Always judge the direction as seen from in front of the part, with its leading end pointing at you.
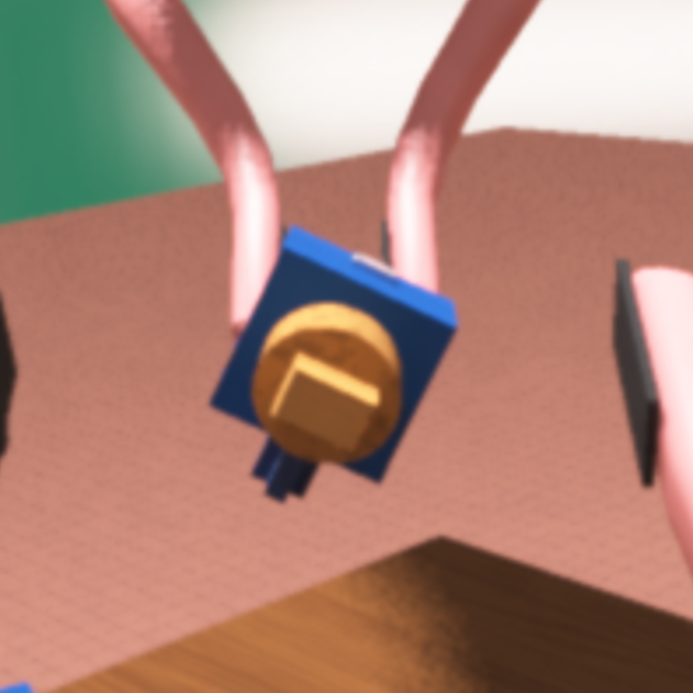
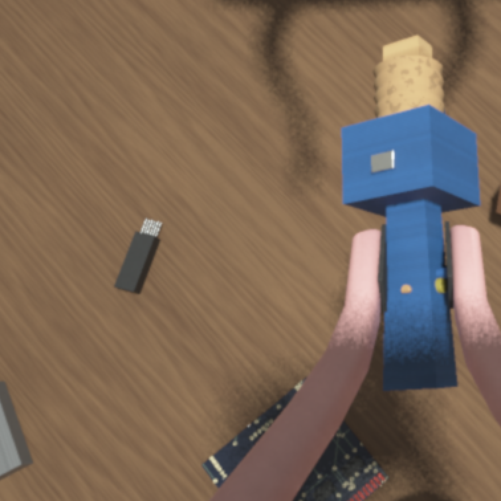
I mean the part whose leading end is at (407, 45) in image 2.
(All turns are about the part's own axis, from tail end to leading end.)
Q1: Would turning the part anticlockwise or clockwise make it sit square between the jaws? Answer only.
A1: anticlockwise
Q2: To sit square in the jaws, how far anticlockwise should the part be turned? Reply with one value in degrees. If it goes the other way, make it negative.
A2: 29
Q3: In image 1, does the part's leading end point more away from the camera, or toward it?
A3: toward
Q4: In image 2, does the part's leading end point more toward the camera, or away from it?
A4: away
